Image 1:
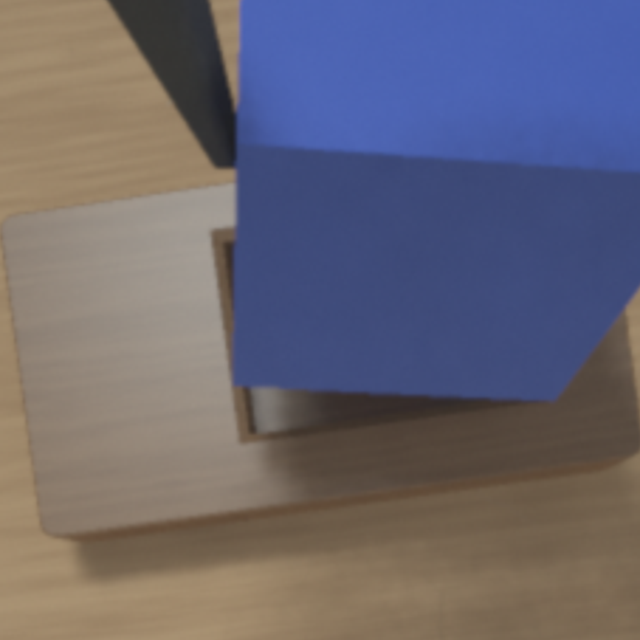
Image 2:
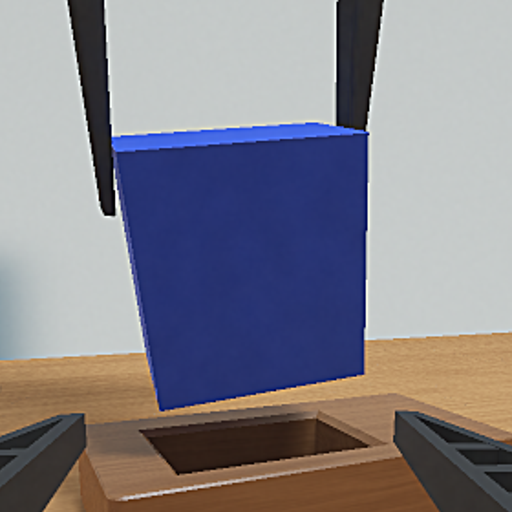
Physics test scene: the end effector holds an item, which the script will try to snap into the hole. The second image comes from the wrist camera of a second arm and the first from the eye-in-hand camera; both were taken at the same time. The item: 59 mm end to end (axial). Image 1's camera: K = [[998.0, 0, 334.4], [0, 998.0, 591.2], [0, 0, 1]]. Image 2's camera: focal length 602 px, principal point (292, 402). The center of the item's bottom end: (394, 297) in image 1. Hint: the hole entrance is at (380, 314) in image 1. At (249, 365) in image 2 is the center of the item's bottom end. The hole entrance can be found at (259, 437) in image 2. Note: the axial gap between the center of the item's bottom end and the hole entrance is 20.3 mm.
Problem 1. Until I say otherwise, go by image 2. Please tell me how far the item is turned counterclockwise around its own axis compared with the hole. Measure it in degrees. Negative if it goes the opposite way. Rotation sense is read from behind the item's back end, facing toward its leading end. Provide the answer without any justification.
-8.5
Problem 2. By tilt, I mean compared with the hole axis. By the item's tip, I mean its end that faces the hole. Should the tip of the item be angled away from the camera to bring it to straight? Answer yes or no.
no
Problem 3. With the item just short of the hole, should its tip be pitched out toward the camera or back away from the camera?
Out toward the camera
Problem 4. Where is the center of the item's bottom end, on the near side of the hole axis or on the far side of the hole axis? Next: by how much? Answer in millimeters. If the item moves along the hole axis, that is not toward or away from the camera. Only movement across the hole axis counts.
Far side, 2.1 mm
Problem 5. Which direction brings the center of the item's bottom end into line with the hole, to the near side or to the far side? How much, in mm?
Near side, 2.1 mm
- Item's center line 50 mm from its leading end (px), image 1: (462, 82)
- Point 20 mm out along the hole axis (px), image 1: (382, 282)
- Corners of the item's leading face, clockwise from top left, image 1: (237, 195), (543, 216), (554, 401), (232, 386)
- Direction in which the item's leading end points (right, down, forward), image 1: [-0.11, 0.24, 0.97]
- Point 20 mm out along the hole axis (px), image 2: (259, 367)
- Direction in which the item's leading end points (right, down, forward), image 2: [0.04, 0.87, 0.48]
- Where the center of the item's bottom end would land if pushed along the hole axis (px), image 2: (250, 434)
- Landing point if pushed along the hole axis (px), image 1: (390, 329)
